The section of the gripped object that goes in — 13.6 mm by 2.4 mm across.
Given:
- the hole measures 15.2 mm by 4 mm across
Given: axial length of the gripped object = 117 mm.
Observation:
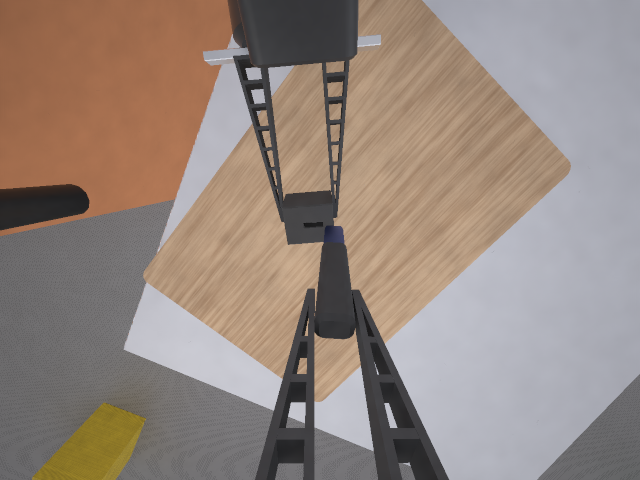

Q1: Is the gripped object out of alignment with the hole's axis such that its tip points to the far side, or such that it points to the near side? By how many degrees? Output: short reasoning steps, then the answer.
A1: If it were straight, the gripped object would be seen about 27° from end-on
It's seen about 19° from end-on
Its back end leans 27 - 19 = 8° to the near side, so its tip points to the far side
Final answer: 8° to the far side

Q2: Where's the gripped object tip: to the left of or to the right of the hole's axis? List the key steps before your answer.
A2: Tip at (333, 226), hole at (313, 225)
Gap along the axis ≈ 8.7 mm
Pushed straight in, it lands at (333, 221)
Its miss has a component of 19.8 px right
Scale that way ≈ 1.24 px/mm
Offset = 19.8 / 1.24 = 16.0 mm
Final answer: right

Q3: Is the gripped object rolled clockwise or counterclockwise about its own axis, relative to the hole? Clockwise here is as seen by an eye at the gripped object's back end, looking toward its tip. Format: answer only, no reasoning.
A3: clockwise

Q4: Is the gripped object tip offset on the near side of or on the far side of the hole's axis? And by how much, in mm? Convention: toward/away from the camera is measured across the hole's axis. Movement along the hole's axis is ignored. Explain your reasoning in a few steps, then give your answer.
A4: Tip at (333, 226), hole at (313, 225)
Gap along the axis ≈ 8.7 mm
Pushed straight in, it lands at (333, 221)
Its miss has a component of 2.2 px to the near side
Scale that way ≈ 1.12 px/mm
Offset = 2.2 / 1.12 = 2.0 mm
Final answer: 2.0 mm to the near side

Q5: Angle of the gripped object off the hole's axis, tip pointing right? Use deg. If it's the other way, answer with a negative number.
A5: 3

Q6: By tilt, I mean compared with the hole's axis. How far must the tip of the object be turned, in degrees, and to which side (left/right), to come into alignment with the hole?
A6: 3 degrees, left

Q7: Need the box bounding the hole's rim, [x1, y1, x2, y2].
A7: [303, 222, 323, 228]

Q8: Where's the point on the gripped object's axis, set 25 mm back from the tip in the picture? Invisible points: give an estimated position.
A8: (333, 238)

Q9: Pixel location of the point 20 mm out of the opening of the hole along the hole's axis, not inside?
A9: (313, 236)

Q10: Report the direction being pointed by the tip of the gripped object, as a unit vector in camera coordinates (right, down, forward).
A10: [0.04, -0.36, 0.93]
